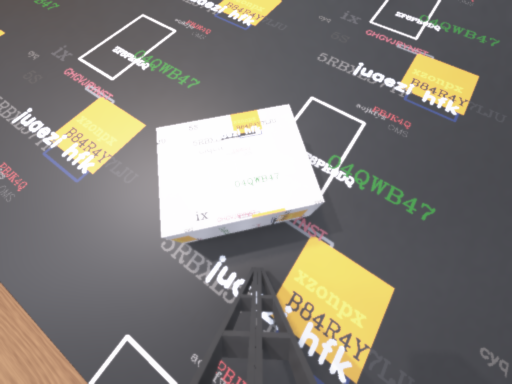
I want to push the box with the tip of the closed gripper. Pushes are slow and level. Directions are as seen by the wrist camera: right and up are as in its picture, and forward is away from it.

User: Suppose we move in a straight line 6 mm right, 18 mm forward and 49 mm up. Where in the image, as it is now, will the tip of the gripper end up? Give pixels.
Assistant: (264, 198)

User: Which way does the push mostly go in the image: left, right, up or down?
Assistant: up

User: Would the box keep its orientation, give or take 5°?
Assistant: No
